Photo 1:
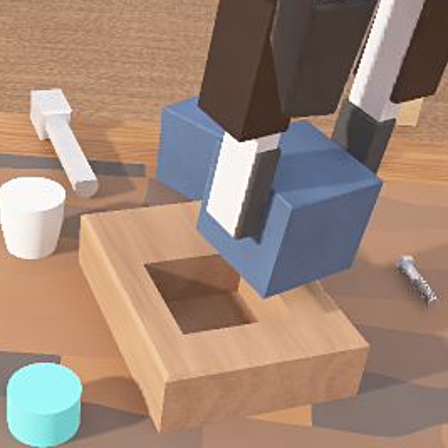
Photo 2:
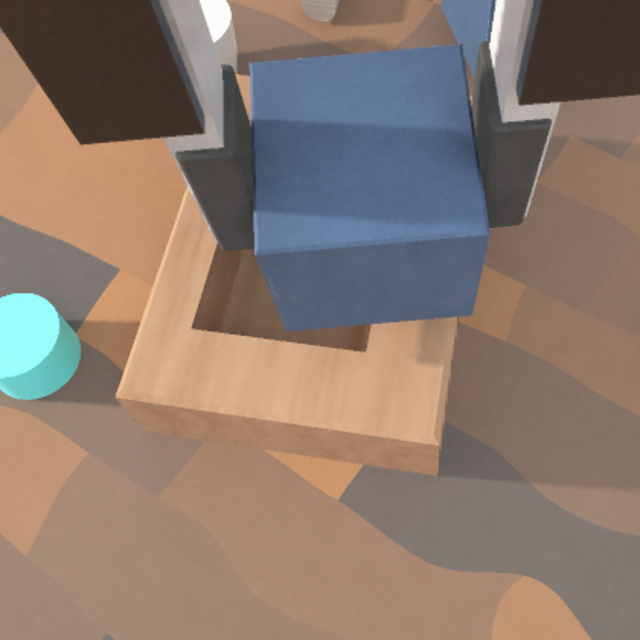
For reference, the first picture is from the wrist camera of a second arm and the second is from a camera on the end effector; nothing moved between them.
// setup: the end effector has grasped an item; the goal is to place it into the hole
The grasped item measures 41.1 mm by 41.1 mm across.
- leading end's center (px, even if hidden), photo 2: [371, 241]
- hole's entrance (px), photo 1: [216, 289]
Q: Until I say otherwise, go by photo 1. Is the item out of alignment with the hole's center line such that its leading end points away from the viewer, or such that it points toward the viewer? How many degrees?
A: 5° away
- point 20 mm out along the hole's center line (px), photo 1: [222, 245]
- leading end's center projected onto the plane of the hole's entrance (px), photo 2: [375, 275]
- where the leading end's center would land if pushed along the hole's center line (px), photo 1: [265, 282]
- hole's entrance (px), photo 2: [296, 264]
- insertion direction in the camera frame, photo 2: [0.05, 0.46, 0.88]
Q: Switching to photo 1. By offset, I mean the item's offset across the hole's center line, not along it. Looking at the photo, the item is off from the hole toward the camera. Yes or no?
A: No
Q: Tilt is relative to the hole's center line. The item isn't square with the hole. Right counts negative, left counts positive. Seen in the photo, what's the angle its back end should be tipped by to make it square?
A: 5°
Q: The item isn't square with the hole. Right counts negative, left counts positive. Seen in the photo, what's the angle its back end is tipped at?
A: -5°
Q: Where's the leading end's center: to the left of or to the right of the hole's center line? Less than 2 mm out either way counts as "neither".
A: right
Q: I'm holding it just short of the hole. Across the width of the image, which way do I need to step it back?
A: To the left.
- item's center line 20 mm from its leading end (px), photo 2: [368, 198]
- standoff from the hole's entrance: 15.4 mm
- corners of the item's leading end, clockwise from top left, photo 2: [282, 174], [448, 159], [468, 314], [289, 329]
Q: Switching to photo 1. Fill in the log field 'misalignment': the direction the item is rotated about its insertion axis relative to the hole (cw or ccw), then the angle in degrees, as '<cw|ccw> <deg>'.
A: ccw 14
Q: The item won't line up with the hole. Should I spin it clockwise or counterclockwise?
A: Spin it 14° clockwise.
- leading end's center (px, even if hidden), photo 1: [271, 249]
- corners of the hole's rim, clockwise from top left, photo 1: [142, 263], [245, 250], [294, 316], [183, 334]
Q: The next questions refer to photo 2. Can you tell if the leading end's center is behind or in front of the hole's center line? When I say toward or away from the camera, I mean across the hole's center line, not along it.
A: in front
